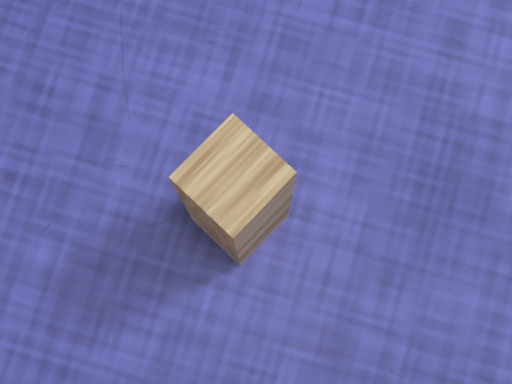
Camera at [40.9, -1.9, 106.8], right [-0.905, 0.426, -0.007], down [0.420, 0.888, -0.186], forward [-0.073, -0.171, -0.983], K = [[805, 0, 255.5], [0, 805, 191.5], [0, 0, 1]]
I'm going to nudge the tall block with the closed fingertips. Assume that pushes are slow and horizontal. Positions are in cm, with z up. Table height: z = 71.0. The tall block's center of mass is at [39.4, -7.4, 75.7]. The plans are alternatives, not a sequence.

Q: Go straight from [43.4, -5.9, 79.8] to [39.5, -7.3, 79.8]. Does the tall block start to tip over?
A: Yes

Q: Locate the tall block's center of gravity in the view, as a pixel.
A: [237, 199]

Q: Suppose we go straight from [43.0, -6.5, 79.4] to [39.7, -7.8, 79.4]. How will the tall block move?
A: It starts to tip over.
